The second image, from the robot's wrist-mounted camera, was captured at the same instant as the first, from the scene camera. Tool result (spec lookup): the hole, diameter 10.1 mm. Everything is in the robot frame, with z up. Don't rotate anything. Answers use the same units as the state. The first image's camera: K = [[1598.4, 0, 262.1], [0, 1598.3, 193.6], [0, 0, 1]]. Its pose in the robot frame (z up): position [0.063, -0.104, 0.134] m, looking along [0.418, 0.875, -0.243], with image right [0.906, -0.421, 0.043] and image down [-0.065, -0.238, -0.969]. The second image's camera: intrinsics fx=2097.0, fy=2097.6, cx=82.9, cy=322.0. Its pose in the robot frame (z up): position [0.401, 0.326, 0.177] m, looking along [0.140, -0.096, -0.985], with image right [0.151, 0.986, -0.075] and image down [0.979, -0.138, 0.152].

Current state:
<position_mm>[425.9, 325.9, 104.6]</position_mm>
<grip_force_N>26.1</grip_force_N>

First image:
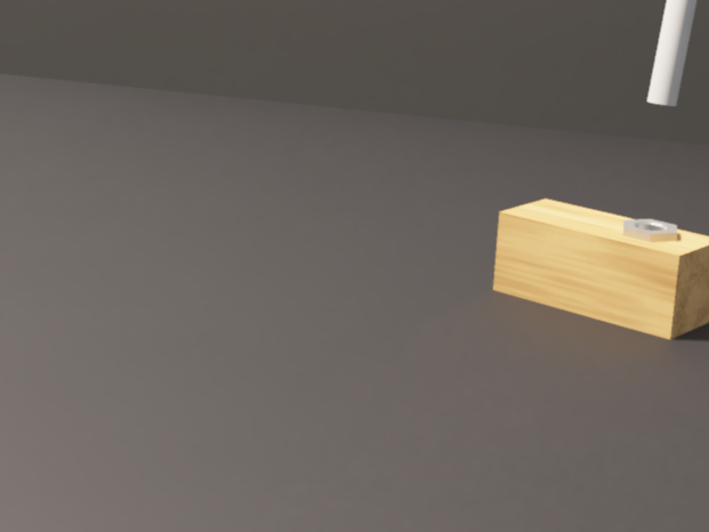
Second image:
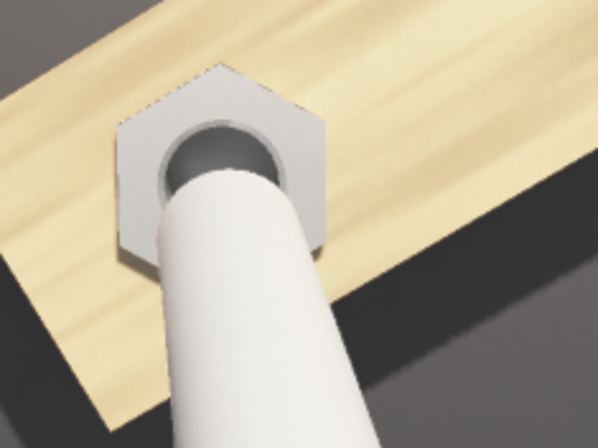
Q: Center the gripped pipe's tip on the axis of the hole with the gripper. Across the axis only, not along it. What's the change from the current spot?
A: [-0.1, -0.9, 0.0]
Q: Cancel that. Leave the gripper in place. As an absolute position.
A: [425.9, 325.9, 104.6]
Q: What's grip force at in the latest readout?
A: 26.1 N
